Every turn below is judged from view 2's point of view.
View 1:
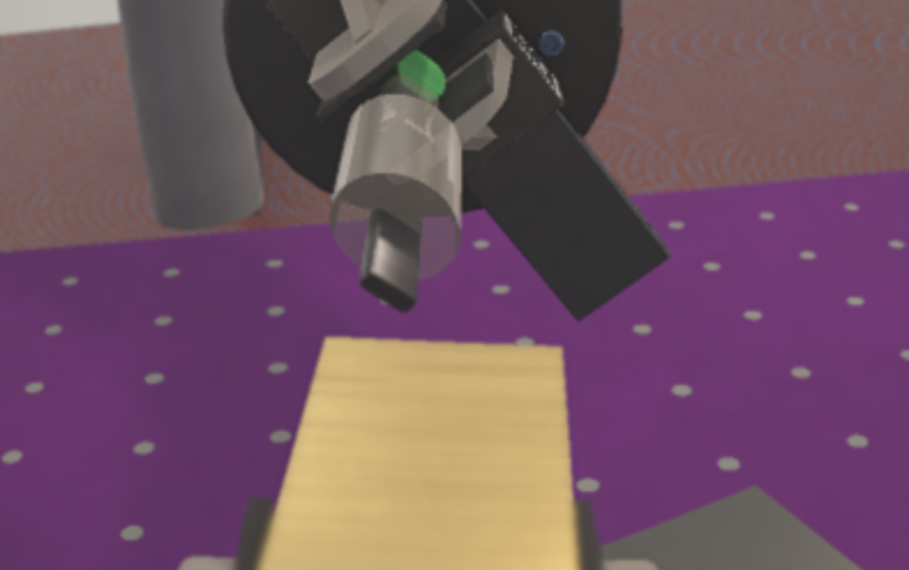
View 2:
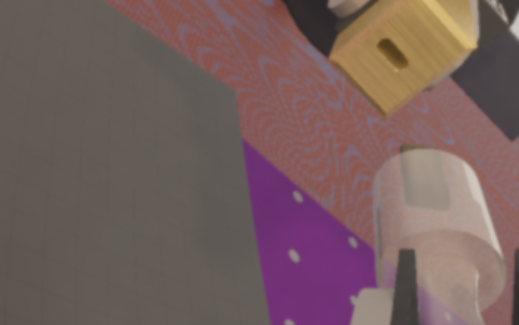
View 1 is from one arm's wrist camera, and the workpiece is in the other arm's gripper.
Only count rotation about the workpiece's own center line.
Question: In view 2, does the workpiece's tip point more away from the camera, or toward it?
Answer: away
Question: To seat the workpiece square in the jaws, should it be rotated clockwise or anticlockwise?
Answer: anticlockwise
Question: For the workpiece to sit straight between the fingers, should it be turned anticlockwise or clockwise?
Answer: anticlockwise
